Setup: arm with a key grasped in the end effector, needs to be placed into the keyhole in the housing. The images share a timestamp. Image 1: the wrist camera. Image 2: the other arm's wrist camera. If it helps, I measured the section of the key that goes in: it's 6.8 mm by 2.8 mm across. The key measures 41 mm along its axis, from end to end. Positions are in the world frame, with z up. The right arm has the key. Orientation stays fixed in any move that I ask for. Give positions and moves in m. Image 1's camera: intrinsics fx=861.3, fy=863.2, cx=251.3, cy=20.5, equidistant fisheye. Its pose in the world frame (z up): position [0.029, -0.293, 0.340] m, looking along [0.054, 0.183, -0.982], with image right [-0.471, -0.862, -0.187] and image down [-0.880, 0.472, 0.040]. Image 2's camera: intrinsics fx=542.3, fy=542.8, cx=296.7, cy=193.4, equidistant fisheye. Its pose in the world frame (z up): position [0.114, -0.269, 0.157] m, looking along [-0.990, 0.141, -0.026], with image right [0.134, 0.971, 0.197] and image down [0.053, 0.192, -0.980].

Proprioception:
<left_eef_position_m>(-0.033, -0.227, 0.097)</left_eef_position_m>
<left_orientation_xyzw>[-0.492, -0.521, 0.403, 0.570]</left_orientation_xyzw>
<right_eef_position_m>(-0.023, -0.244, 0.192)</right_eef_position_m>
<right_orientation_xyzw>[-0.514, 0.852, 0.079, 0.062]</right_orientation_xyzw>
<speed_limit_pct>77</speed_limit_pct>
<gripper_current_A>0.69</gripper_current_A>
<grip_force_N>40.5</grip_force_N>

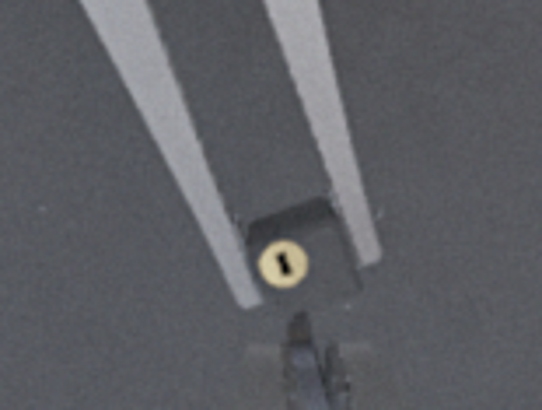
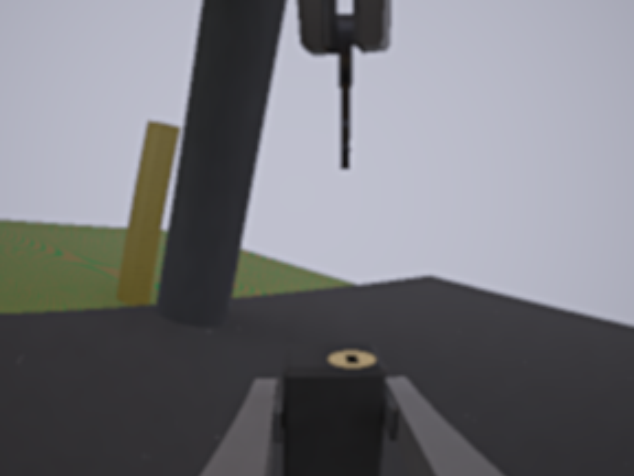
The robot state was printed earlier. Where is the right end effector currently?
(-0.023, -0.244, 0.192)
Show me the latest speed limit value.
77%
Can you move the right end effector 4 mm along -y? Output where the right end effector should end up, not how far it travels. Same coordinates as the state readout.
(-0.023, -0.248, 0.192)
